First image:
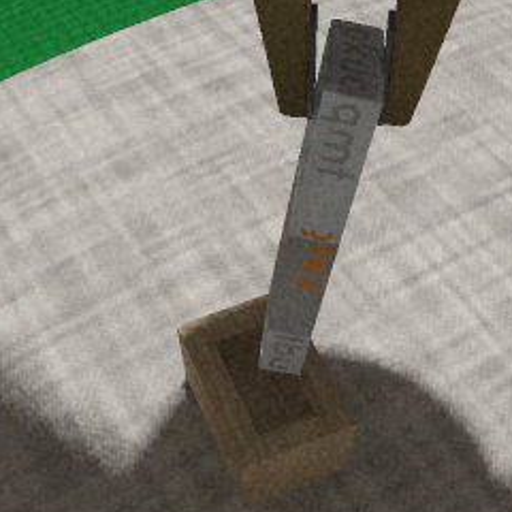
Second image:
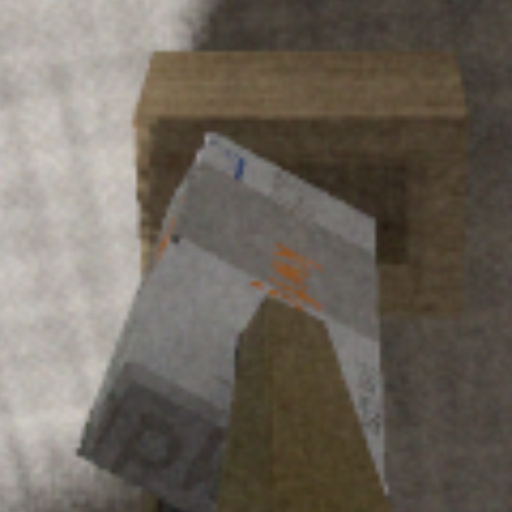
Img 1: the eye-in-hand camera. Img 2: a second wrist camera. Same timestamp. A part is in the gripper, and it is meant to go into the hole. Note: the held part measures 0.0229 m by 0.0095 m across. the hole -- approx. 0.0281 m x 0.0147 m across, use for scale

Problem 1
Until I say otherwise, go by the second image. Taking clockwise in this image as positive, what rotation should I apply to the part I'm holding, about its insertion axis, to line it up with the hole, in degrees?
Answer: -30°

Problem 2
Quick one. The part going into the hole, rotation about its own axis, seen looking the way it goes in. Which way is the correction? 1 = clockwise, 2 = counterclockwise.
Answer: 2

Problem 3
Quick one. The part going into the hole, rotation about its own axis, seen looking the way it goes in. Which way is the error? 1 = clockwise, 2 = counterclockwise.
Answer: 1

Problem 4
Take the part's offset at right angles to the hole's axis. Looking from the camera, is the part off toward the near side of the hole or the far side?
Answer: Near side

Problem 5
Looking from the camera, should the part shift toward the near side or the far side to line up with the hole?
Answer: Far side

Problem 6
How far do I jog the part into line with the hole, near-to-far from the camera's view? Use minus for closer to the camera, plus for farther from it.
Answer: +6.2 mm

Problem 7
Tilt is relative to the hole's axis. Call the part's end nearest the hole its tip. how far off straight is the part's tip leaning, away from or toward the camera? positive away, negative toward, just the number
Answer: +9°

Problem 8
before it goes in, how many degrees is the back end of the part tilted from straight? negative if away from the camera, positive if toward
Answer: +9°

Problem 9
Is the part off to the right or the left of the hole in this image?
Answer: The left

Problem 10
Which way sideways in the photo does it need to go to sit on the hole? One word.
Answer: right
